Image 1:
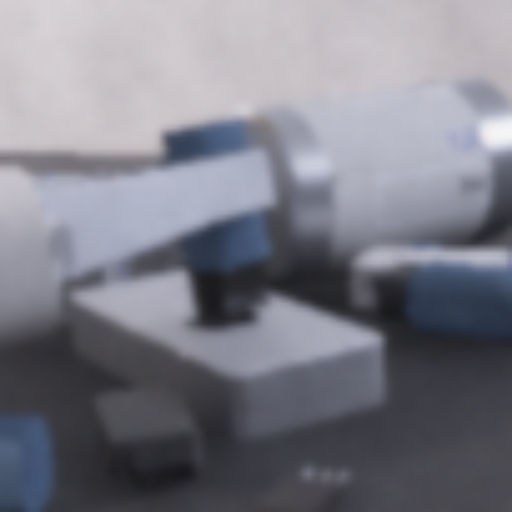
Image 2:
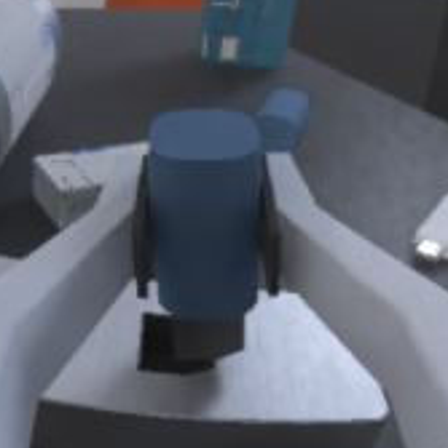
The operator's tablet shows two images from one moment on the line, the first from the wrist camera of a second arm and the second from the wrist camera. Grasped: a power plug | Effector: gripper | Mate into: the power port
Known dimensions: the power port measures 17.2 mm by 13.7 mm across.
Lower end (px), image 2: [209, 331]
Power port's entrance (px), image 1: [224, 320]

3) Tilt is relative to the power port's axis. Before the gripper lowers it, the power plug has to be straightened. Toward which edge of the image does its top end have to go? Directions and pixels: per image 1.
Right
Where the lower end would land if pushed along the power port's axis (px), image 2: [207, 344]

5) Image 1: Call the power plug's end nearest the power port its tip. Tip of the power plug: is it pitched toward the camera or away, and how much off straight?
Toward, 5.8°

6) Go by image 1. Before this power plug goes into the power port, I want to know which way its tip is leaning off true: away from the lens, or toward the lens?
Toward the lens
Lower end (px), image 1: [237, 309]
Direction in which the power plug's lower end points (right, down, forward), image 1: [0.19, 0.97, 0.18]
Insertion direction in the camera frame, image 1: [0.07, 0.96, 0.27]
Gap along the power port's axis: 3.9 mm

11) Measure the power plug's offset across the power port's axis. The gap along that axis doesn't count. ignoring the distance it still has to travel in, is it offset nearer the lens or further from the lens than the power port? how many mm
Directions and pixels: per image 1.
nearer the lens, 5.0 mm

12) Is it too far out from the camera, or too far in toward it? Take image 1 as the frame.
Too far in toward the camera, 5.0 mm.
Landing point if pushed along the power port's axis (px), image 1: [238, 325]
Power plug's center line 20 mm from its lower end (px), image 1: [220, 227]
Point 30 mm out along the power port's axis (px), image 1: [215, 198]
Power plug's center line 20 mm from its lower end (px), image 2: [206, 253]
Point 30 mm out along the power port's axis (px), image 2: [193, 219]

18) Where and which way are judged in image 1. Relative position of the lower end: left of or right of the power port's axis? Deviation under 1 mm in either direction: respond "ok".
Right

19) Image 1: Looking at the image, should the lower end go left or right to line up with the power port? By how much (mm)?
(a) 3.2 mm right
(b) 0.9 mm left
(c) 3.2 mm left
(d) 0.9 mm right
c
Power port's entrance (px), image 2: [177, 343]
